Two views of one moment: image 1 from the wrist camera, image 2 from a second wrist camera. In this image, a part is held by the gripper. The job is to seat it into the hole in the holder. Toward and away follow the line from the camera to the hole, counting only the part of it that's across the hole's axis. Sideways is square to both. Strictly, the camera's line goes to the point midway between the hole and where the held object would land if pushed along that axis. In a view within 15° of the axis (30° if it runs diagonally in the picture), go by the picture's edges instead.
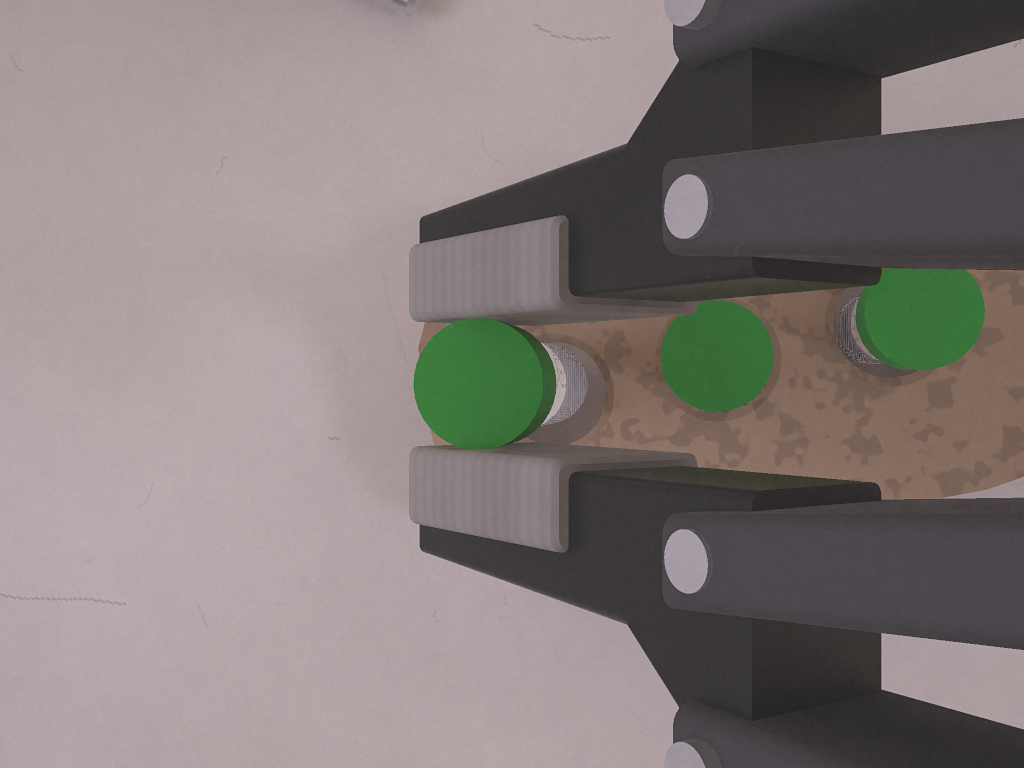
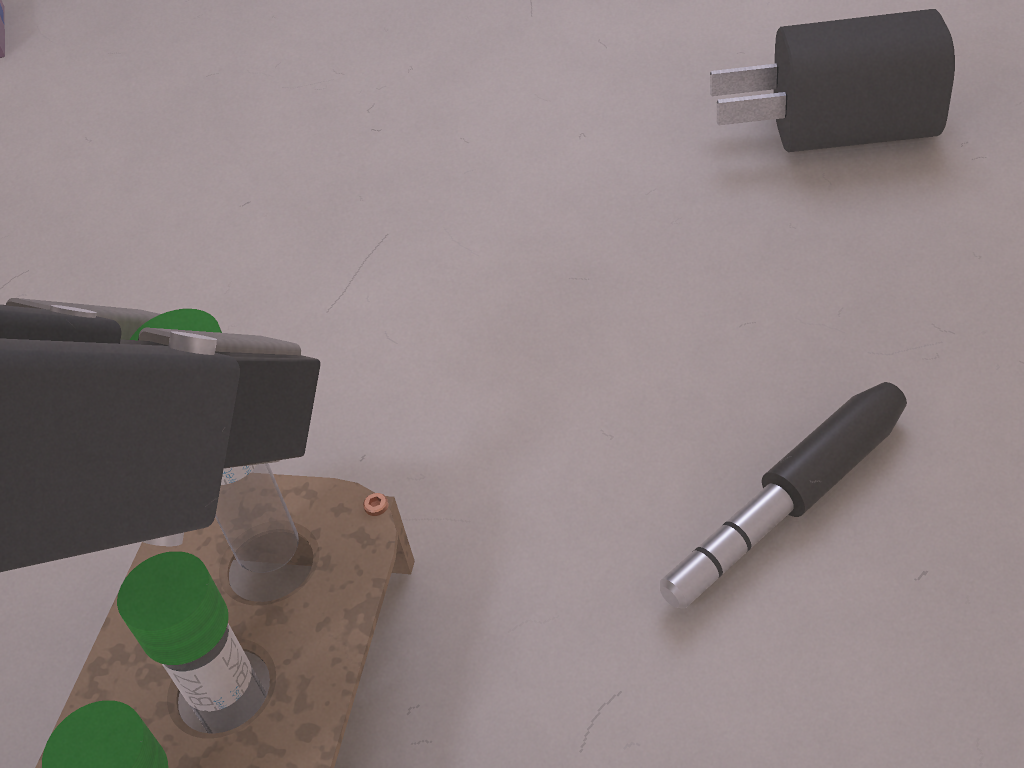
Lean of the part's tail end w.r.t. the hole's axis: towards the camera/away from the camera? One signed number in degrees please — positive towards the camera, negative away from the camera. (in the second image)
0.3
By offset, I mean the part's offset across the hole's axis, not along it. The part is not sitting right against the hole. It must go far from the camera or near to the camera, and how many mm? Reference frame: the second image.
Far from the camera, by 1.2 mm.
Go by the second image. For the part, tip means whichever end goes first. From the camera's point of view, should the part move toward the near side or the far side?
Toward the far side.
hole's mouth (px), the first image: (553, 394)
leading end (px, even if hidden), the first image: (549, 384)
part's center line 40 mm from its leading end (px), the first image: (493, 384)
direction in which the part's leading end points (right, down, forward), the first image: [0.18, 0.00, 0.98]
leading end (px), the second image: (268, 548)
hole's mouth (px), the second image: (269, 561)
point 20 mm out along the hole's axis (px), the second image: (234, 487)
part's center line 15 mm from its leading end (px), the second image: (242, 491)
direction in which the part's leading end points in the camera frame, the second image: [0.12, 0.68, 0.72]
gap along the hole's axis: 4.7 mm
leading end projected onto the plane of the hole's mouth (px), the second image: (275, 564)
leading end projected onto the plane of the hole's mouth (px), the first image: (554, 383)
